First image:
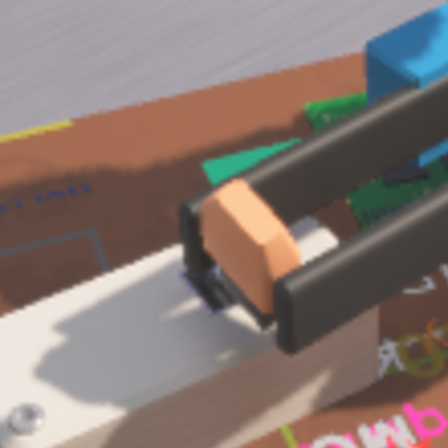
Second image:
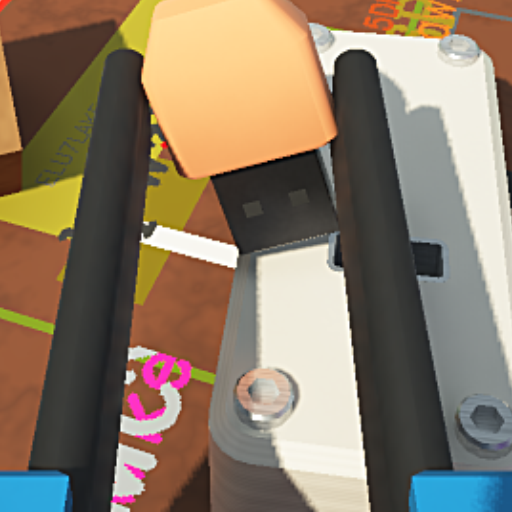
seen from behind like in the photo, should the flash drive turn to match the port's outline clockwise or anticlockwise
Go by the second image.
clockwise
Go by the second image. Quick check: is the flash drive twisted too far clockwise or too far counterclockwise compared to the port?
counterclockwise
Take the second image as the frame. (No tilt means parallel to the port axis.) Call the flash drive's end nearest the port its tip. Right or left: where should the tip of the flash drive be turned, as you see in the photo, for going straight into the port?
left
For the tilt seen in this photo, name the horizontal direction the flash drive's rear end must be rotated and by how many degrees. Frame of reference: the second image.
Right, 19°
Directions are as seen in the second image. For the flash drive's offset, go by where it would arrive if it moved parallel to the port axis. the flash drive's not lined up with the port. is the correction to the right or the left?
to the right
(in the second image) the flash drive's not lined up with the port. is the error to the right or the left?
to the left
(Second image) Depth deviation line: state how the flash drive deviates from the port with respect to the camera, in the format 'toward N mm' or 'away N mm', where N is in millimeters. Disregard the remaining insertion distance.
toward 2 mm
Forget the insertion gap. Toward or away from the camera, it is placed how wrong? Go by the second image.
Too much toward the camera
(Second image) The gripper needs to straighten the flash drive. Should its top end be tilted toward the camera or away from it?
toward
